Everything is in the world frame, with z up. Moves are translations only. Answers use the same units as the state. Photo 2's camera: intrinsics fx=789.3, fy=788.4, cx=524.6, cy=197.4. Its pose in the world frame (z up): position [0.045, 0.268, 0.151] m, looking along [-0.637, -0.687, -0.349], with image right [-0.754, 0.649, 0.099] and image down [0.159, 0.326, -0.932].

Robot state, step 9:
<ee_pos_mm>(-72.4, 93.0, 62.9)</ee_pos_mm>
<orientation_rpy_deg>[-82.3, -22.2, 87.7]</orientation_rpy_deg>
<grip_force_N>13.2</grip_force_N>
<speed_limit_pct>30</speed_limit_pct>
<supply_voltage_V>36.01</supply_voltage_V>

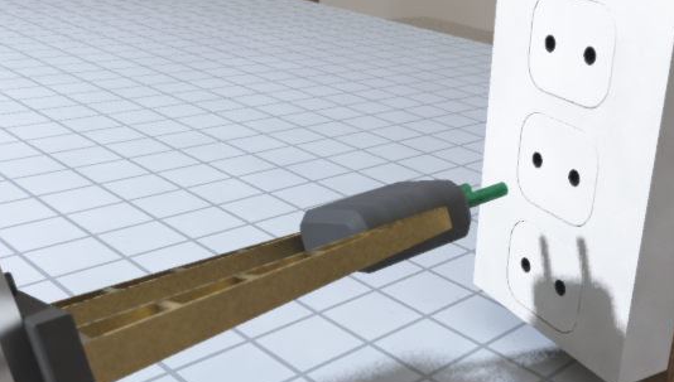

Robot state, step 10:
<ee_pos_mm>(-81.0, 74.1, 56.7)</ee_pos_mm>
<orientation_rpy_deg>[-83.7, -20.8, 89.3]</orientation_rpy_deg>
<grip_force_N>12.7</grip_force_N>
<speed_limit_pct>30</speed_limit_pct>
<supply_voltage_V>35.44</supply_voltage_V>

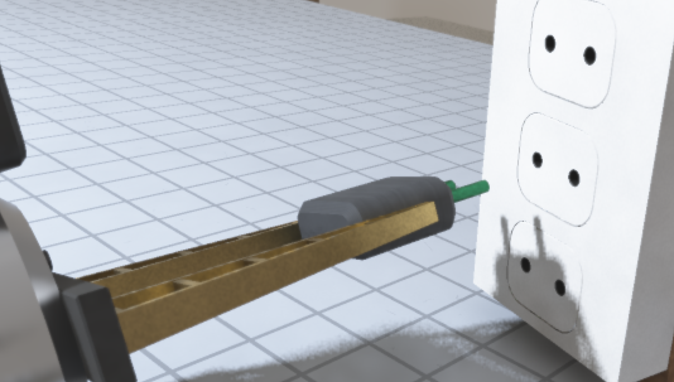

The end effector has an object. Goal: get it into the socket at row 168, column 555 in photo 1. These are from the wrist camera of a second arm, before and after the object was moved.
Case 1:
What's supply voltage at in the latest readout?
35.44 V
